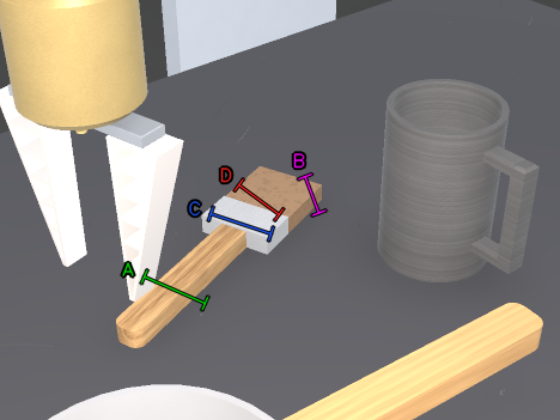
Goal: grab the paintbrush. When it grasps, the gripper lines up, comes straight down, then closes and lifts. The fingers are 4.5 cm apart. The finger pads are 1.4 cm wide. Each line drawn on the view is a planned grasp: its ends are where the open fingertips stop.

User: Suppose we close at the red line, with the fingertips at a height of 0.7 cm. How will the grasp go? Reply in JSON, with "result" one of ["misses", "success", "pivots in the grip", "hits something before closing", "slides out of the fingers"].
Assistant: {"result": "hits something before closing"}
